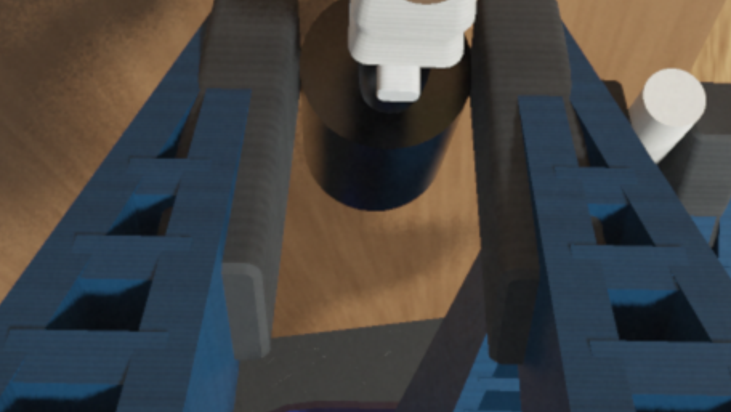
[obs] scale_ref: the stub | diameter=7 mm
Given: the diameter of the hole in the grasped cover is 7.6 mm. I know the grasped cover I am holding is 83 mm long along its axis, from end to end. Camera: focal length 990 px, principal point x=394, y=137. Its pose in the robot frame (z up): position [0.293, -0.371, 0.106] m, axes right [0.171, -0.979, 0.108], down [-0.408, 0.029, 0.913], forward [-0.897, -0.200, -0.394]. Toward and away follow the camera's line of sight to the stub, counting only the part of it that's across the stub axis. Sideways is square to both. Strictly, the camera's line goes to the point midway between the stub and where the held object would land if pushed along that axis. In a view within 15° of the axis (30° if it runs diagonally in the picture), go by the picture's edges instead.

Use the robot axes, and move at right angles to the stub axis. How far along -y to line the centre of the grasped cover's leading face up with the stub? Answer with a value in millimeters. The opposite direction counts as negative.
33.9

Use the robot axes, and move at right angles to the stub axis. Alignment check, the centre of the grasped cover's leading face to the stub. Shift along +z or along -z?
-z

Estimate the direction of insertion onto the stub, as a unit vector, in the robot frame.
[-0.98, -0.16, -0.08]

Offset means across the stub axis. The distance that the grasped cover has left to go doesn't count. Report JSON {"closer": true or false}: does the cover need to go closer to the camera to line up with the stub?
{"closer": false}

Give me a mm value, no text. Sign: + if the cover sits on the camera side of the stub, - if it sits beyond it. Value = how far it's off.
19.2

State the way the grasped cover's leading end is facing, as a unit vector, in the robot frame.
[-0.99, -0.11, -0.09]

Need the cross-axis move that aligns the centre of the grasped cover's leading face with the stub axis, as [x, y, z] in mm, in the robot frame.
[5.8, -33.9, -2.2]
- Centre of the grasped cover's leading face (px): x=374, y=144
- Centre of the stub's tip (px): x=674, y=97
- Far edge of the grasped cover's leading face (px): x=402, y=85
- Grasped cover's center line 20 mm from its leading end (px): x=385, y=76
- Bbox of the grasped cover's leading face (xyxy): [304, 79, 443, 212]
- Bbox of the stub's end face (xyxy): [643, 69, 705, 126]
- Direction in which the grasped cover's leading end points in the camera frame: [-0.07, 0.31, 0.95]
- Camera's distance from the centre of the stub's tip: 11.6 cm

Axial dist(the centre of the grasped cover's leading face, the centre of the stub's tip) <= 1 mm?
Yes
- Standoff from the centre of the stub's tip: 0.5 mm
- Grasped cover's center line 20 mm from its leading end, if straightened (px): x=373, y=75
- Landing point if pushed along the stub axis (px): x=374, y=145
